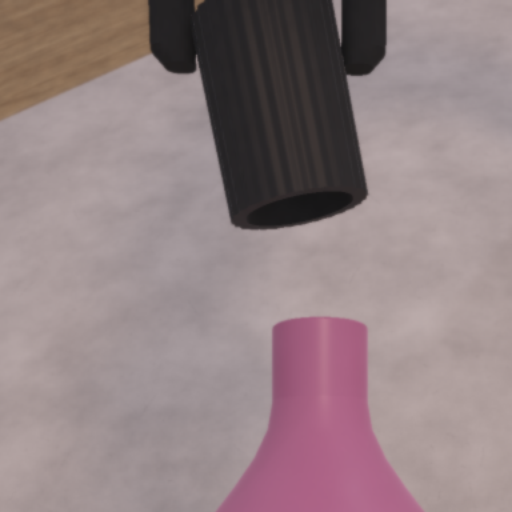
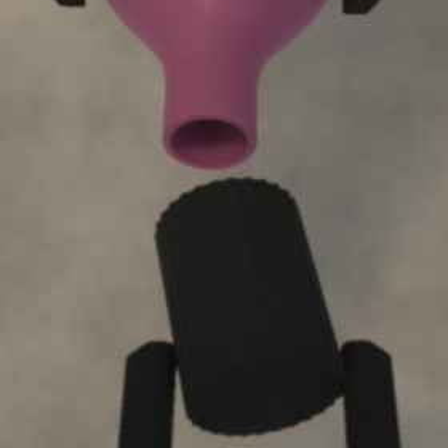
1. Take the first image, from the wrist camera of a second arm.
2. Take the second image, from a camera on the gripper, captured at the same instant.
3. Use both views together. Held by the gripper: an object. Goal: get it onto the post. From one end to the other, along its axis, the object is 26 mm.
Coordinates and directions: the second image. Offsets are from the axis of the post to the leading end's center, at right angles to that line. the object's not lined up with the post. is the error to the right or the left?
to the right

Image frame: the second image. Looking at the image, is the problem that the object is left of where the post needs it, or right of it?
It's right of it.

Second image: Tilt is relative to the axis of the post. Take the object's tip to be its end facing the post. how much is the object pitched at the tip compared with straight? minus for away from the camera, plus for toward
-7°

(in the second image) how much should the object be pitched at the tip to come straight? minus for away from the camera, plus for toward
+7°

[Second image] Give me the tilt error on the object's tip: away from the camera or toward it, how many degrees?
Away from the camera, 7°

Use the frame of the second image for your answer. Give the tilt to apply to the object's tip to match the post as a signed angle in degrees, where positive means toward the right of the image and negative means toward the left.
+11°

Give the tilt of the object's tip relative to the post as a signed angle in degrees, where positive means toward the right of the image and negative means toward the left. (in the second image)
-11°

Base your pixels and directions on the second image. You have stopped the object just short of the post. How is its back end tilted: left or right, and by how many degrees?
Right, 11°

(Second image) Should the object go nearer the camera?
No

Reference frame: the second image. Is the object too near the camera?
Yes
